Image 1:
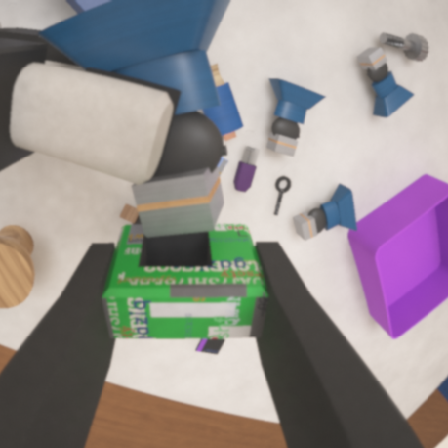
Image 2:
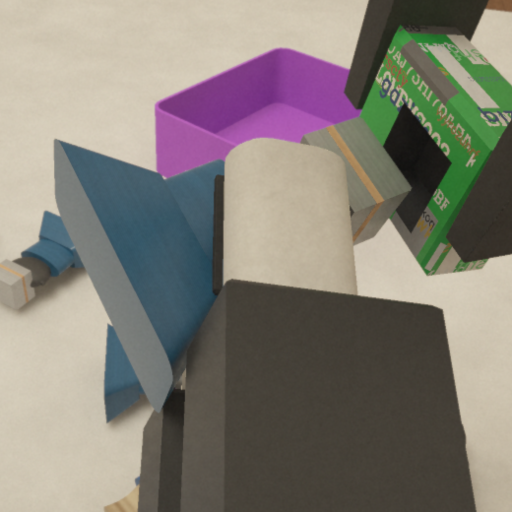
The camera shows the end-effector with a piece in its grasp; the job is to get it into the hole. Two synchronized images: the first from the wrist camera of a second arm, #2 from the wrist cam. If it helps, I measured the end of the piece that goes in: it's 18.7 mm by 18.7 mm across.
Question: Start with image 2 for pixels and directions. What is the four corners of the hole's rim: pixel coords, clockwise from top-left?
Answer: (404, 101), (452, 163), (410, 233), (370, 172)
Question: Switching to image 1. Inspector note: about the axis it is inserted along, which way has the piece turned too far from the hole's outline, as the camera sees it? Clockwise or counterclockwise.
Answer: clockwise
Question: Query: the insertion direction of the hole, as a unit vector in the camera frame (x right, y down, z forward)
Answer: [0.02, 0.81, 0.59]
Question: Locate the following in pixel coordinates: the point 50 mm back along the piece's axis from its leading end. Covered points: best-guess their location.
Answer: (145, 39)
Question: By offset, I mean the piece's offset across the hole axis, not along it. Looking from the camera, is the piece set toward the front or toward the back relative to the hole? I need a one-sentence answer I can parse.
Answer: It is set toward the back.
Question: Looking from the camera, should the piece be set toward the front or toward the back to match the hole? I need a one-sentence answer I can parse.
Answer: It should be set toward the front.
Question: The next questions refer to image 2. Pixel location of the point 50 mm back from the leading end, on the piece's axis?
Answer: (153, 259)
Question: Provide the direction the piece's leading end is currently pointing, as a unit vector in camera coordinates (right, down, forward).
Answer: [0.86, -0.33, 0.39]
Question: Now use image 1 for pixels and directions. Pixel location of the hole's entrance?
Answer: (175, 246)
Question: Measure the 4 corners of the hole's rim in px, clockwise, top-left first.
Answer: (144, 229), (208, 228), (212, 266), (137, 267)
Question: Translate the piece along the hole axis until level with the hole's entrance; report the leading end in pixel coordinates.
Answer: (187, 236)
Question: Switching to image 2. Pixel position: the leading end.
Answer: (370, 177)
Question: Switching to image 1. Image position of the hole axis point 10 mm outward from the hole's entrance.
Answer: (175, 213)
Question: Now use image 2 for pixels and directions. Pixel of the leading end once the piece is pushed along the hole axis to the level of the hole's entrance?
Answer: (390, 176)
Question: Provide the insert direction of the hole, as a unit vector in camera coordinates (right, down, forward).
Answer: [0.92, -0.08, 0.39]
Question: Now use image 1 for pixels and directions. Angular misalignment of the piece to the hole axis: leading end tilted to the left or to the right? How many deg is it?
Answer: Right, 11.4°
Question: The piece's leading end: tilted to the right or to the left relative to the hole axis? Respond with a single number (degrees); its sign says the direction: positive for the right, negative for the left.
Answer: +11.4
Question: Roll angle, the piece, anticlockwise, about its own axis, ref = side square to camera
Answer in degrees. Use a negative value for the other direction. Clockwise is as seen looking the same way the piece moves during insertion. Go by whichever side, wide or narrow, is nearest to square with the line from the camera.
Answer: -17.9
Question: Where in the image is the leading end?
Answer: (187, 220)
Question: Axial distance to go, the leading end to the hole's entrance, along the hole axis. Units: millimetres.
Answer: 5.1 mm
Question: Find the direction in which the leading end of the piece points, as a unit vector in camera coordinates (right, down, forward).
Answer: [0.22, 0.87, 0.44]
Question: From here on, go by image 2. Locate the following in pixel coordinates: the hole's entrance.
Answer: (407, 168)
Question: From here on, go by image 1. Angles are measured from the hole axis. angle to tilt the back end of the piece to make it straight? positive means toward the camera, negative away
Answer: +9.1°
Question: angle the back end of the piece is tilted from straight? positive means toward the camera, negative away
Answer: -9.1°
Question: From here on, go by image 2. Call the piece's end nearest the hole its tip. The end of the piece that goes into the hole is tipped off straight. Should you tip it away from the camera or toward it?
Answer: toward
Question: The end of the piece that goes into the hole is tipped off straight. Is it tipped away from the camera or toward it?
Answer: away
